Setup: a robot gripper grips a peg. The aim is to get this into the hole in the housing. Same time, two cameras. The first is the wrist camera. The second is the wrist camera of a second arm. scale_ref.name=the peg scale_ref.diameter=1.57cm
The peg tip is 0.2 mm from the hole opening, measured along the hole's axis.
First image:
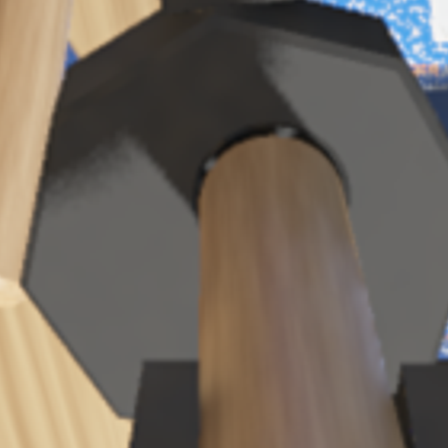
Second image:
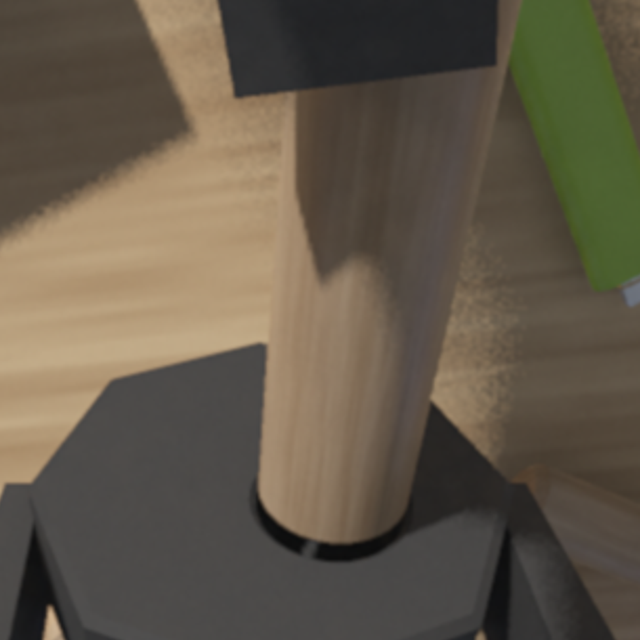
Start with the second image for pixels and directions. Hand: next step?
It's lined up and straight, so push it straight in.
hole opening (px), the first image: (271, 199)
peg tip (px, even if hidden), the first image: (271, 199)
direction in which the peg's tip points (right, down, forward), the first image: [0.00, -0.49, 0.87]
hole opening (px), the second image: (330, 501)
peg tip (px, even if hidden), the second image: (331, 500)
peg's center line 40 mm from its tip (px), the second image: (383, 136)
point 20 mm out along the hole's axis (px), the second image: (352, 349)
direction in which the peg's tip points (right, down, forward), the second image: [0.00, 0.71, 0.70]
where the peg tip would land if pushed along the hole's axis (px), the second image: (330, 501)
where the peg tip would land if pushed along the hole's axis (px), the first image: (271, 199)
